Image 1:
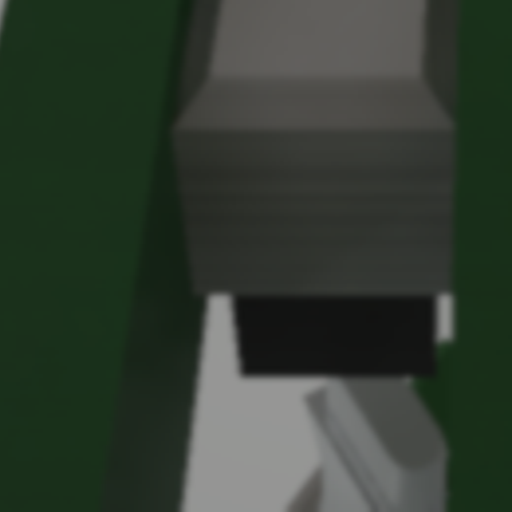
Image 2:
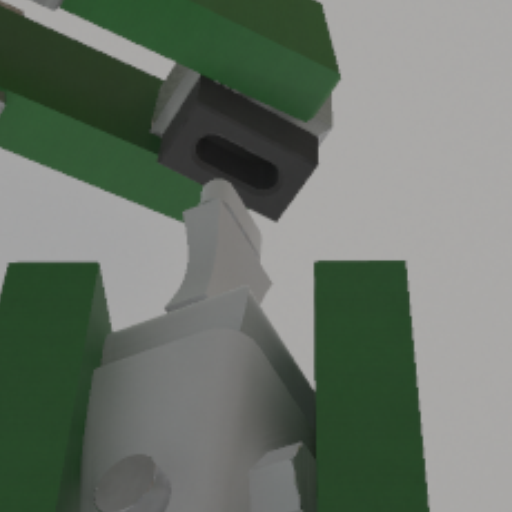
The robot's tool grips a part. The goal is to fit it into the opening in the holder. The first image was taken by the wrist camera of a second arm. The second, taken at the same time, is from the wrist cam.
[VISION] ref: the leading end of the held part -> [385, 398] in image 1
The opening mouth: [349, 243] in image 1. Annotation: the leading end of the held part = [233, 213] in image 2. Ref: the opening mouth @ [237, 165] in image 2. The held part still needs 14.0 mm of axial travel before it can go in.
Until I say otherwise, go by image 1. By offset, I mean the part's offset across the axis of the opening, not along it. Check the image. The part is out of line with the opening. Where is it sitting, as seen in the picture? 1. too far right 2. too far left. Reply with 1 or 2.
1
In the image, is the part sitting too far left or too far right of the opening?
Right
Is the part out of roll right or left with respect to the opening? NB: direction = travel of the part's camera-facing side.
right
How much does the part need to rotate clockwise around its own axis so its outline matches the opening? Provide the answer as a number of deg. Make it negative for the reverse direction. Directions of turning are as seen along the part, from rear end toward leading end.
-33
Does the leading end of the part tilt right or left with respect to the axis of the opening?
right
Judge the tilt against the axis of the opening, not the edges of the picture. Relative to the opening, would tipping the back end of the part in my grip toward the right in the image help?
Yes
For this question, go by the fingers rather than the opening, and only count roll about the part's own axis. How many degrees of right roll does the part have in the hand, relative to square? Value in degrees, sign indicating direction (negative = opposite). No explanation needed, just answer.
-25
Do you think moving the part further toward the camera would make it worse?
Yes
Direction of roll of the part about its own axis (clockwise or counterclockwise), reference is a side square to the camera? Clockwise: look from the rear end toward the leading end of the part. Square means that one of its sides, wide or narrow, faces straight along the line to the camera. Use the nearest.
clockwise
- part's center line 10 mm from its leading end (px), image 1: [382, 490]
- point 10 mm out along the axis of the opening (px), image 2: [233, 207]
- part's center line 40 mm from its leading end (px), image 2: [198, 480]
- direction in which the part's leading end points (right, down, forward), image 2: [0.04, -0.52, 0.85]
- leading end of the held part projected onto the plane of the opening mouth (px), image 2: [238, 153]
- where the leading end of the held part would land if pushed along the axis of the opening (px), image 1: [376, 254]
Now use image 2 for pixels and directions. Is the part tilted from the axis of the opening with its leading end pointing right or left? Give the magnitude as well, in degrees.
right, 1°
